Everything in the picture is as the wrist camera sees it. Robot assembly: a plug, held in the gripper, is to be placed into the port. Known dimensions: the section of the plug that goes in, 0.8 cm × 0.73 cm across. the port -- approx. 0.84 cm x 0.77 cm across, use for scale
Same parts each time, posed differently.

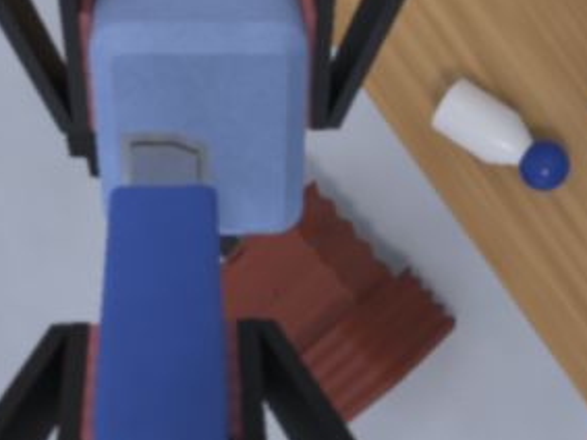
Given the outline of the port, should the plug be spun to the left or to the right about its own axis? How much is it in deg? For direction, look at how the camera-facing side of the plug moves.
0 deg
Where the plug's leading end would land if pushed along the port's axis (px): [166, 173]

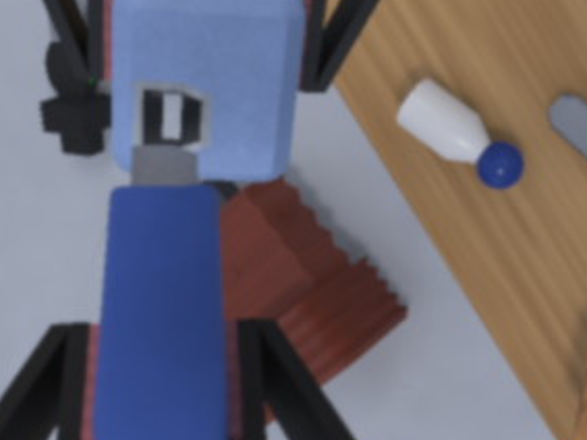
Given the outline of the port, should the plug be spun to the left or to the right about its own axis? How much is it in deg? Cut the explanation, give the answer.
Right, 4 deg
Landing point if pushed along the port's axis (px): [167, 93]
